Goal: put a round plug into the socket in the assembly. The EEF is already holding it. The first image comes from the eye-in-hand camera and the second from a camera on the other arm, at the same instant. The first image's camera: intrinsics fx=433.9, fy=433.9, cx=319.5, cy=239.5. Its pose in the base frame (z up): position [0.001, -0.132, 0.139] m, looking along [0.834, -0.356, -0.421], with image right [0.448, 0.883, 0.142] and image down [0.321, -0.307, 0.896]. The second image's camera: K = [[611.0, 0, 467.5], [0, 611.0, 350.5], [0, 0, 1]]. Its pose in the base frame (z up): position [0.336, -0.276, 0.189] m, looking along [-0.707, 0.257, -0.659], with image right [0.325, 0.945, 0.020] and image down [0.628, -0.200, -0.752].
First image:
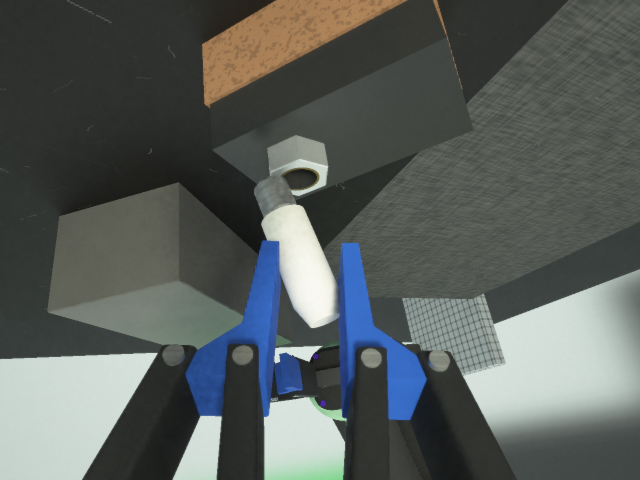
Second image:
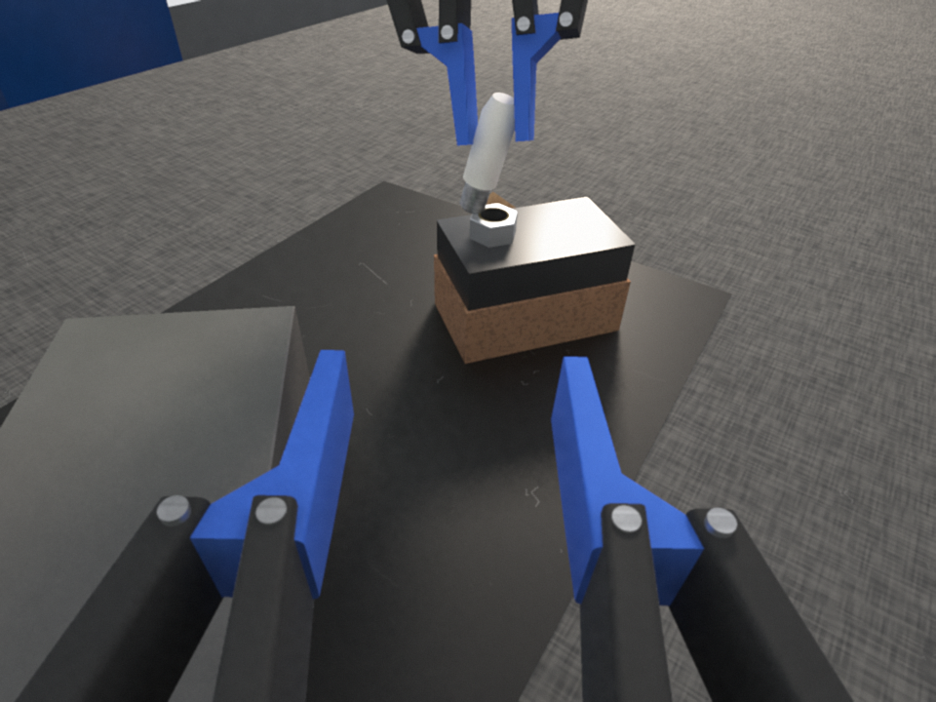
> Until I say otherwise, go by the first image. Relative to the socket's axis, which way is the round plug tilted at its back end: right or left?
right
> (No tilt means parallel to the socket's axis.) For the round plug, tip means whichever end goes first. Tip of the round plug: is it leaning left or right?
Left.
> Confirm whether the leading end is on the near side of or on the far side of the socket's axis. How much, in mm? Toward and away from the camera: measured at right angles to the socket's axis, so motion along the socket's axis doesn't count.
2 mm to the near side
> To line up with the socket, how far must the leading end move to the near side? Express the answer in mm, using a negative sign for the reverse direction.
-2
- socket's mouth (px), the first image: (299, 179)
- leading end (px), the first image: (268, 183)
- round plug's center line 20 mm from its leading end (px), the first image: (289, 233)
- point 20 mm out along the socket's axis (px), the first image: (306, 231)
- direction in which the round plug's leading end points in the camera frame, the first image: [-0.37, -0.85, 0.38]
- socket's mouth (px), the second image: (494, 214)
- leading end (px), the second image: (471, 208)
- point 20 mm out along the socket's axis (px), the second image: (496, 171)
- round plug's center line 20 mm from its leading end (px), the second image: (483, 167)
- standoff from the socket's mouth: 1 mm
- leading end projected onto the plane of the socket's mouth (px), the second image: (471, 210)
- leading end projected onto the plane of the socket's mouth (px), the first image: (268, 180)
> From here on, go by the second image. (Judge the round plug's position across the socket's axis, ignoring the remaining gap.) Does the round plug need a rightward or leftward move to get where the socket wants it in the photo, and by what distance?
Rightward, 10 mm
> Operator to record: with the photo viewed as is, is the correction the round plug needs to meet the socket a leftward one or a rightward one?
Rightward
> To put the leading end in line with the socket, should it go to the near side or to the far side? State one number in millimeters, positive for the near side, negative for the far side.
3
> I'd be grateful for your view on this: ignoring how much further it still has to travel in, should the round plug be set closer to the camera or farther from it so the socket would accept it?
closer
